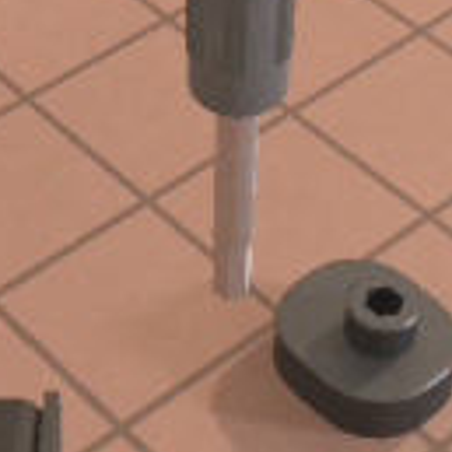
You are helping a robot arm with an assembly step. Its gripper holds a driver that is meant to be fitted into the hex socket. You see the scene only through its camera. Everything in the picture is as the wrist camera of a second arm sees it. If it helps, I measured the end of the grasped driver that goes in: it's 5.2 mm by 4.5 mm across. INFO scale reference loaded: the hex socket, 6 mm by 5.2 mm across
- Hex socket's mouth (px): (384, 301)
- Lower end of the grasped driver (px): (230, 288)
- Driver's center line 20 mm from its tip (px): (234, 183)
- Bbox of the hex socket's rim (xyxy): [363, 286, 404, 316]
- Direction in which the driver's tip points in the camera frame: [0.01, 0.73, 0.68]
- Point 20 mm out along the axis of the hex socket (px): (396, 200)
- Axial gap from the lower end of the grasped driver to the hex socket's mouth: 7.7 mm
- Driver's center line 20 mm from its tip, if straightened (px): (234, 183)
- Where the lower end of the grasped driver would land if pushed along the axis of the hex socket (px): (229, 326)
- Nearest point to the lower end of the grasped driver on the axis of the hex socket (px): (388, 264)
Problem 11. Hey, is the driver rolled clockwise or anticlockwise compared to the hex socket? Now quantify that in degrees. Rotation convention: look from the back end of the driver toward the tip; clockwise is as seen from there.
Hard to tell from this view: probably between 11° clockwise and 18° anticlockwise. A closer look or another angle would help.
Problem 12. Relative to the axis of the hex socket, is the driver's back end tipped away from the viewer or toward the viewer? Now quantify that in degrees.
0°
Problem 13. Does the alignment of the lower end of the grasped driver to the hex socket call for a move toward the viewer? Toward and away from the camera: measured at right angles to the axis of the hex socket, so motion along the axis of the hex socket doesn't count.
No
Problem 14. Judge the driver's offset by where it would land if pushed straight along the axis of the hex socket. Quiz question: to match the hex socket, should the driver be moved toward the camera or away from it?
Away from it
